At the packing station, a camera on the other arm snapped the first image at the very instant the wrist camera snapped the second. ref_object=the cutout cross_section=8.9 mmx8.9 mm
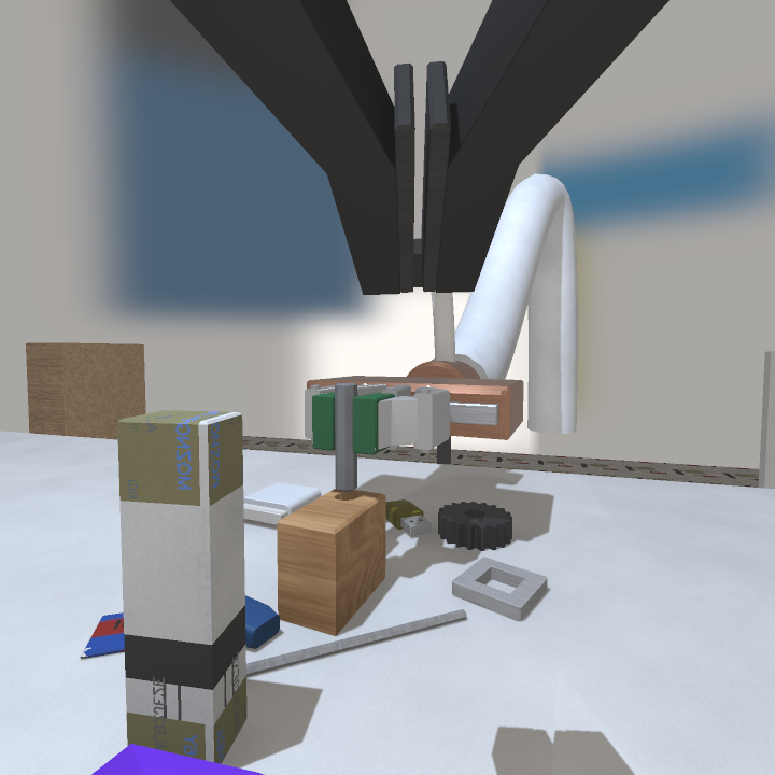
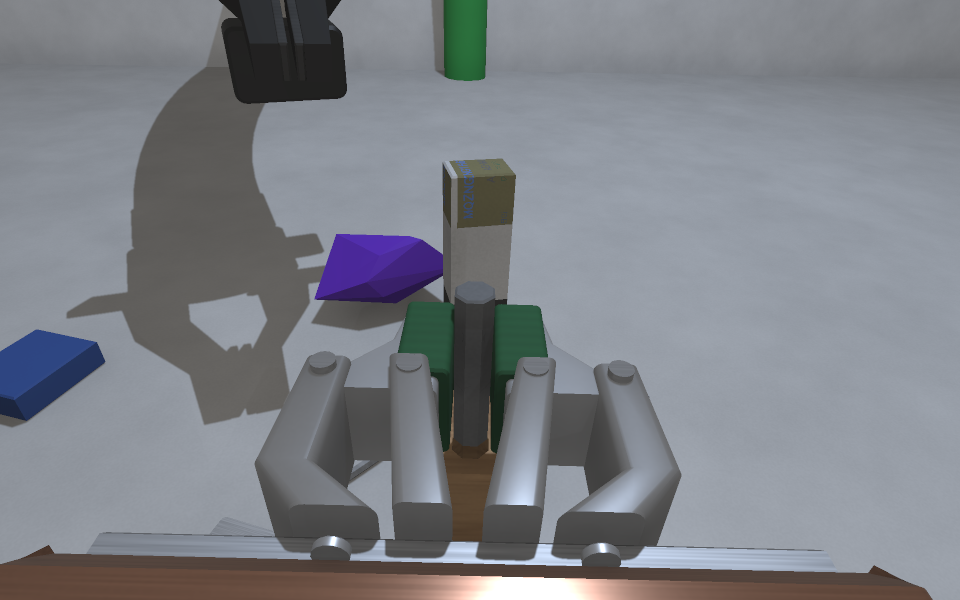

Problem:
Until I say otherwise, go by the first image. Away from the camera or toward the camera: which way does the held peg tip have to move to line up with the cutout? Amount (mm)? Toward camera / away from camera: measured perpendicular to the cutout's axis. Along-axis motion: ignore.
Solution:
0.0 mm
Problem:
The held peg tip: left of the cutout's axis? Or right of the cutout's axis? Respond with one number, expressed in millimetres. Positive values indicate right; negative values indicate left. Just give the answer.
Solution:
0.1
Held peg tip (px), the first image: (346, 488)
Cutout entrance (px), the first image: (346, 496)
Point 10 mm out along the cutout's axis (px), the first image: (346, 471)
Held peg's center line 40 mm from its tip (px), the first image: (346, 387)
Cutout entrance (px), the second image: (470, 443)
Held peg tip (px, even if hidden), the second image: (470, 434)
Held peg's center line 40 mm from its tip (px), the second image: (475, 296)
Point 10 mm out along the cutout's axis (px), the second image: (471, 414)
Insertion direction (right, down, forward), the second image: [-0.04, 0.84, 0.54]
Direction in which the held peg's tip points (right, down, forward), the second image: [-0.04, 0.84, 0.54]
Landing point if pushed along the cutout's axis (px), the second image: (470, 443)
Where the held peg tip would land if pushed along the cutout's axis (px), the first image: (346, 496)
